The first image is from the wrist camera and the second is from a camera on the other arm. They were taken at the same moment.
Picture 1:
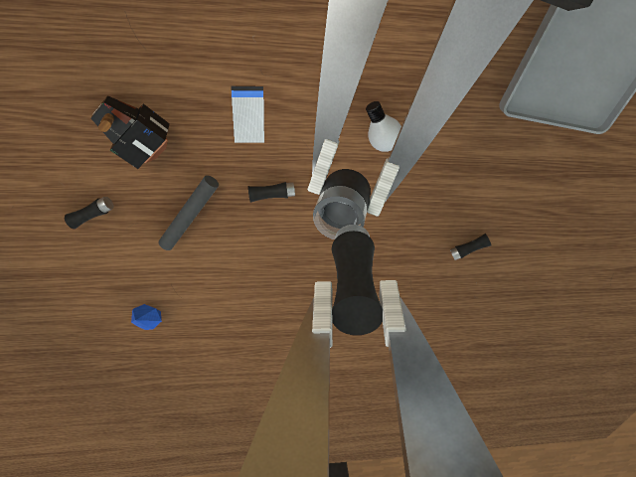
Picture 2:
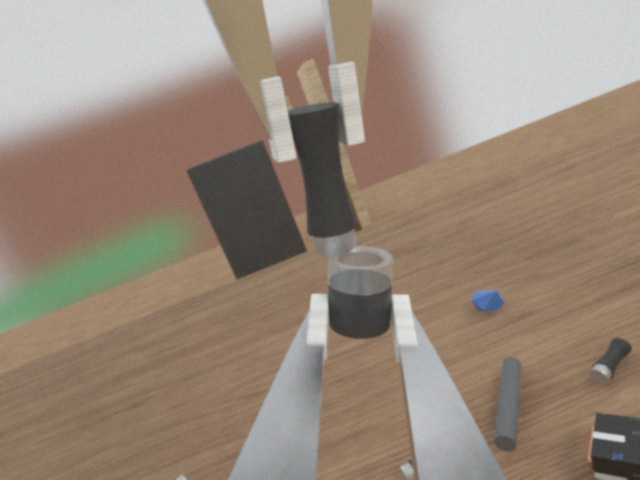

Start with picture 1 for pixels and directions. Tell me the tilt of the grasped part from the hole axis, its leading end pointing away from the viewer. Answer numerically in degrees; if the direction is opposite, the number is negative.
4.4

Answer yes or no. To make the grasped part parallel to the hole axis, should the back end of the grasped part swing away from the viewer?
Yes

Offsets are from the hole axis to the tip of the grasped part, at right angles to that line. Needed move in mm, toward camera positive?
7 mm

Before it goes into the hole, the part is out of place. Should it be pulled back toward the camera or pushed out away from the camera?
Pulled back

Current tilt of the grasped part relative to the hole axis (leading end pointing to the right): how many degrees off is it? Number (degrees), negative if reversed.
-9.1

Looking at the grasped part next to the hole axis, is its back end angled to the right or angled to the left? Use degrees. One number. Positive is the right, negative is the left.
9.1

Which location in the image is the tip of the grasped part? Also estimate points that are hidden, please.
(352, 238)

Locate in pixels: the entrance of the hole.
(338, 219)

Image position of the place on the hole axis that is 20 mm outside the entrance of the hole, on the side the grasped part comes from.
(329, 248)

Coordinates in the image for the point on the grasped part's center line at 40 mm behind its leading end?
(356, 304)

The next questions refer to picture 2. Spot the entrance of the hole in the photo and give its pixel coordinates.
(360, 257)

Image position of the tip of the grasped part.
(335, 247)

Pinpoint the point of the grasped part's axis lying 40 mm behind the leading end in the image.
(314, 127)

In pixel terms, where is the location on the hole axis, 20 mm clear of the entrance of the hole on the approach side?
(361, 196)

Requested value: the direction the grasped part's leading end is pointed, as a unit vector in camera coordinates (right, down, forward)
[0.17, 0.90, 0.39]

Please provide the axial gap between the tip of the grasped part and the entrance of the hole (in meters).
0.001 m

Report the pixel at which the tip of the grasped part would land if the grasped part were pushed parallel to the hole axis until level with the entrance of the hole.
(335, 250)

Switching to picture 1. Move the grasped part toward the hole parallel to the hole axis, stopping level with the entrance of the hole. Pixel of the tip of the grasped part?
(352, 236)
